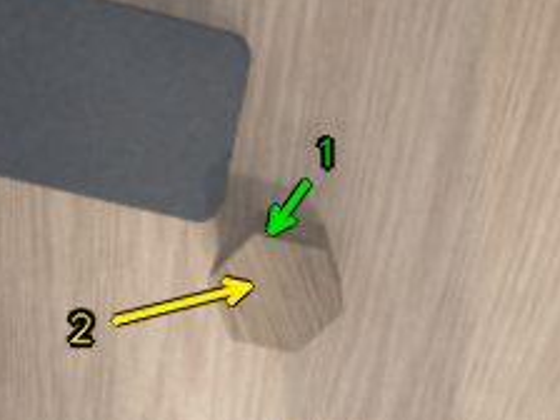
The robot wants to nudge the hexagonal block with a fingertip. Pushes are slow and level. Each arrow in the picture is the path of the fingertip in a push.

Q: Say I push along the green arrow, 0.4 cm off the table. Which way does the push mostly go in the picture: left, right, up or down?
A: down

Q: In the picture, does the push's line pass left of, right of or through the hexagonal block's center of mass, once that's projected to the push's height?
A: Left of it

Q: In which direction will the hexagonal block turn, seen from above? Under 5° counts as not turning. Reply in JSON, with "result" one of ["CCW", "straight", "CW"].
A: {"result": "CCW"}
